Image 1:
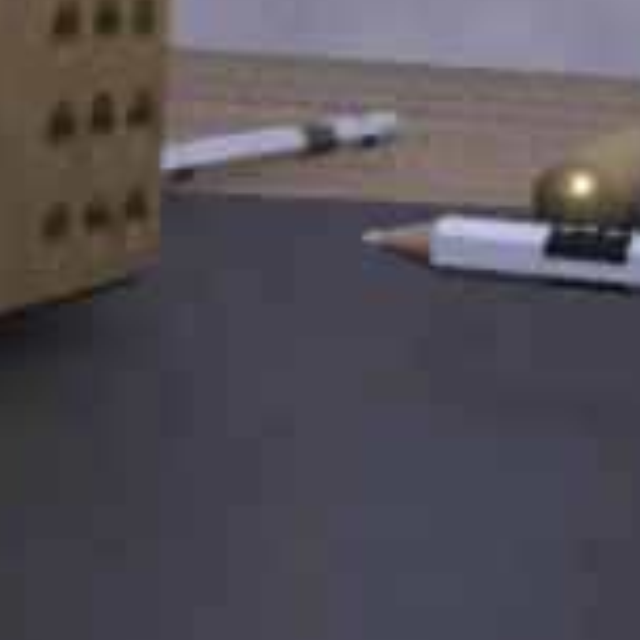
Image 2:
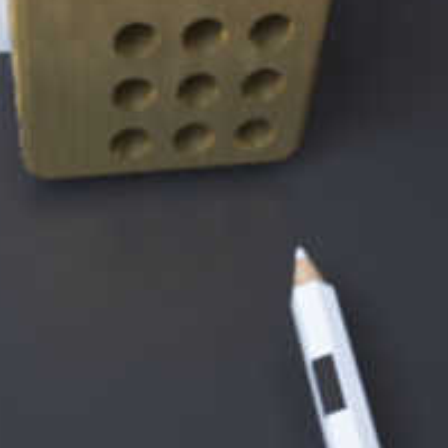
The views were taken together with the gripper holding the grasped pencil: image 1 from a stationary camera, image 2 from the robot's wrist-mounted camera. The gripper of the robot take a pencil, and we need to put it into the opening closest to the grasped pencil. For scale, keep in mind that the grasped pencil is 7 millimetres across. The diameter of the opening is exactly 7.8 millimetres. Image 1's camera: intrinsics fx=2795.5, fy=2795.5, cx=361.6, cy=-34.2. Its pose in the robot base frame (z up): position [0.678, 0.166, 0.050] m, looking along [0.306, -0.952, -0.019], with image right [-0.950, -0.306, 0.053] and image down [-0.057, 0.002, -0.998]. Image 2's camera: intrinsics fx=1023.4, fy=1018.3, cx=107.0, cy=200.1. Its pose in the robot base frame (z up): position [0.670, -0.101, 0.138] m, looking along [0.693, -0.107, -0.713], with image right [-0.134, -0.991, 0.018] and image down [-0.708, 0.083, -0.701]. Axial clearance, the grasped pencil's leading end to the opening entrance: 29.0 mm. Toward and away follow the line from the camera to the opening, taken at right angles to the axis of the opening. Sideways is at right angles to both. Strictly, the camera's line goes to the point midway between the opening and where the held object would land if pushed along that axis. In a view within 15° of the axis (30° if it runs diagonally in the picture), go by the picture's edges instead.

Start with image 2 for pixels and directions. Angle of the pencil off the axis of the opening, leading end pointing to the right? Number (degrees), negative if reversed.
3

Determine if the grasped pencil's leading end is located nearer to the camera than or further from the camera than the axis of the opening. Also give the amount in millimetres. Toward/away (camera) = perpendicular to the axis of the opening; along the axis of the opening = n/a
0.5 mm further

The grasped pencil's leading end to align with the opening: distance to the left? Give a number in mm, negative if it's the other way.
0.7

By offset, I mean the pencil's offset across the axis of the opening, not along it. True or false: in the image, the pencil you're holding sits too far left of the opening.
False

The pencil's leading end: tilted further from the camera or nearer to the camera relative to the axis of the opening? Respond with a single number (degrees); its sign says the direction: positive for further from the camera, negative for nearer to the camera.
1
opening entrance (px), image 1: [134, 216]
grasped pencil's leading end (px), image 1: [363, 238]
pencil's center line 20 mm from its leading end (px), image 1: [523, 253]
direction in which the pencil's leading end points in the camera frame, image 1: [-0.93, -0.05, 0.37]
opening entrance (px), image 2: [254, 134]
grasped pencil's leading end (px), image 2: [299, 250]
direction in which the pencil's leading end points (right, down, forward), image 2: [-0.07, -0.71, 0.70]
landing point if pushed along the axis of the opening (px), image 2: [258, 134]
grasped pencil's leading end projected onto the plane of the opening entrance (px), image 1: [137, 217]

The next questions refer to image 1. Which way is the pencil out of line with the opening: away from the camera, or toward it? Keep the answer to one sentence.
It is out of line away from the camera.
